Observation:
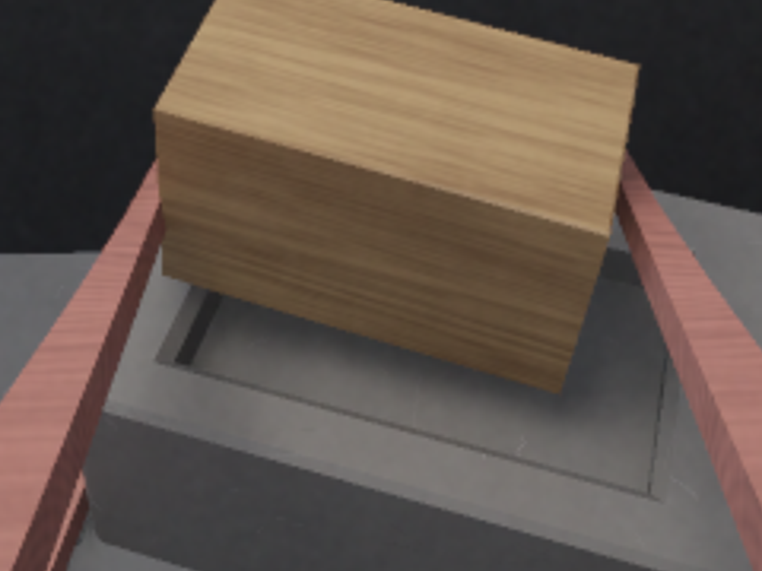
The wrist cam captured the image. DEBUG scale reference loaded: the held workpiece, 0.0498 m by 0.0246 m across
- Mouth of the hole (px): (438, 302)
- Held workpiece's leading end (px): (384, 251)
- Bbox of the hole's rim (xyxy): [172, 158, 681, 485]
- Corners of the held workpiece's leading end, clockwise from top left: (235, 127), (590, 226), (559, 395), (162, 276)
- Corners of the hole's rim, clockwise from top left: (268, 158), (681, 255), (652, 485), (172, 353)
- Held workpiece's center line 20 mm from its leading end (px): (397, 151)
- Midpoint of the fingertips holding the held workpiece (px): (392, 165)
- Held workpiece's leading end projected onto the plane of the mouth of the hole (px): (384, 264)
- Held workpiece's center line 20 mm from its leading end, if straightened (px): (387, 141)

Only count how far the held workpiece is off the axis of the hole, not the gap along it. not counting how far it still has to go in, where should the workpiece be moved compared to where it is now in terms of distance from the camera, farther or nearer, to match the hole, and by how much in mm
nearer, 5.3 mm

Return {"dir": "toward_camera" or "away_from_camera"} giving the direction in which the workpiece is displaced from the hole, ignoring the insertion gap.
{"dir": "away_from_camera"}

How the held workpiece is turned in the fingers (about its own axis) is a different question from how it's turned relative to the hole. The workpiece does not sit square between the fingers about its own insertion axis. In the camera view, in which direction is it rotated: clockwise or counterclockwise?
Clockwise

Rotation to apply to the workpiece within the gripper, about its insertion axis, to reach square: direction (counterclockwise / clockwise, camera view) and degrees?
counterclockwise, 16°

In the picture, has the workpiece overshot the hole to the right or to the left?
It has overshot to the left.

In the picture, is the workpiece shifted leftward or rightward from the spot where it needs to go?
It's shifted leftward.

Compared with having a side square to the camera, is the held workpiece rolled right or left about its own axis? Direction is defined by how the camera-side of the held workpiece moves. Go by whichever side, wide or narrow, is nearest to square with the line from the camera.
Left

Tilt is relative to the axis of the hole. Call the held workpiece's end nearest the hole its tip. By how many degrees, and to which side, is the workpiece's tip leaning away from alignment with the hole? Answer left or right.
4 degrees, left

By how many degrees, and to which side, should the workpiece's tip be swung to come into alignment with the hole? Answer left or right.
4 degrees, right

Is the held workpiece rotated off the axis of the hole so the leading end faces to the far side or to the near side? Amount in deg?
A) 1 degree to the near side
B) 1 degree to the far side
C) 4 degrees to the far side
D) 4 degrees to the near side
C
